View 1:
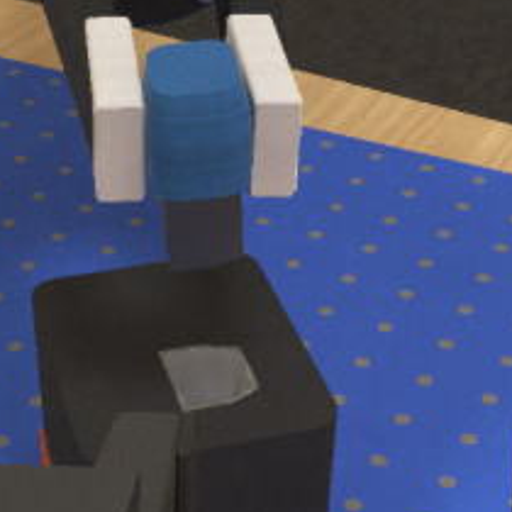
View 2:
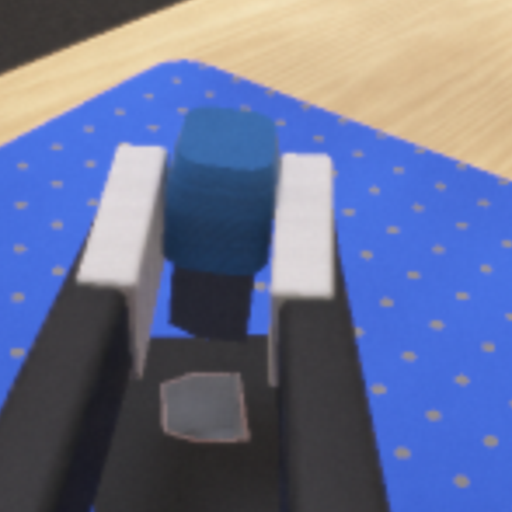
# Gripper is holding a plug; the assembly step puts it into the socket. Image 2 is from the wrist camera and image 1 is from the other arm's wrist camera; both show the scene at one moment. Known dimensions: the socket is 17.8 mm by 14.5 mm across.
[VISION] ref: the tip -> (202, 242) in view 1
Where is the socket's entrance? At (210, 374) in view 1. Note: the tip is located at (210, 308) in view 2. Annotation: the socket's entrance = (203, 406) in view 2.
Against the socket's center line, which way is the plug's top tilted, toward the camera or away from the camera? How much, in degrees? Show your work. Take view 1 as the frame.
Tip at (202, 242)
30 mm back along its center line: (194, 98)
If it were straight, that would be at (203, 96)
The difference has a component of 1.8 px toward the camera
At about 2.71 px/mm, that's 1.8 / 2.71 = 0.7 mm
Its top leans asin(0.7 / 30) = 1° that way, so its tip points away from the camera
Final answer: Toward, 1°

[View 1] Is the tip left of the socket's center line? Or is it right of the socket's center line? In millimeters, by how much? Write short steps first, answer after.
Tip at (202, 242), socket at (210, 374)
Gap along the axis ≈ 28.9 mm
Pushed straight in, it lands at (201, 362)
Its miss has a component of 8.5 px left
Scale that way ≈ 4.96 px/mm
Offset = 8.5 / 4.96 = 1.7 mm
Final answer: Left, 1.7 mm

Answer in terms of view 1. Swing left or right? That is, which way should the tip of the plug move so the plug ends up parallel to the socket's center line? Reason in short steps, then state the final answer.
Tip at (202, 242)
30 mm back along its center line: (194, 98)
If it were straight, that would be at (203, 96)
The difference has a component of 8.6 px left
At about 5.76 px/mm, that's 8.6 / 5.76 = 1.5 mm
Its top leans asin(1.5 / 30) = 3° that way, so its tip points right
Final answer: Left

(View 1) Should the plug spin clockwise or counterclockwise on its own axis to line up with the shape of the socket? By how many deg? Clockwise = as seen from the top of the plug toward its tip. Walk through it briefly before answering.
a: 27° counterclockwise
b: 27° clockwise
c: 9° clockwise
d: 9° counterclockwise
Across its tip, its midline runs from (165, 246) to (239, 238)
Matched to the socket, that would run from (166, 249) to (237, 235)
So it's rolled about 9° clockwise
Final answer: d

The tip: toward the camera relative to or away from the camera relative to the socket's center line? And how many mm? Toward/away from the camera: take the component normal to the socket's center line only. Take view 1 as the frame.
Away, 3.6 mm
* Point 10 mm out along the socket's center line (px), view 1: (210, 334)
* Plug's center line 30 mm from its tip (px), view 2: (225, 167)
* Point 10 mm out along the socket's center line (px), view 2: (203, 370)
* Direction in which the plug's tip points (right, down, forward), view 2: [-0.14, 0.90, 0.42]
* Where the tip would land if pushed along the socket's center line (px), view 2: (207, 420)

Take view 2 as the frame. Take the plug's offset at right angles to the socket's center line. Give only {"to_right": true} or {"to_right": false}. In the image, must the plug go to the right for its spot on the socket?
{"to_right": false}

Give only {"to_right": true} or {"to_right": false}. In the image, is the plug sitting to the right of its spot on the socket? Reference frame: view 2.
{"to_right": true}
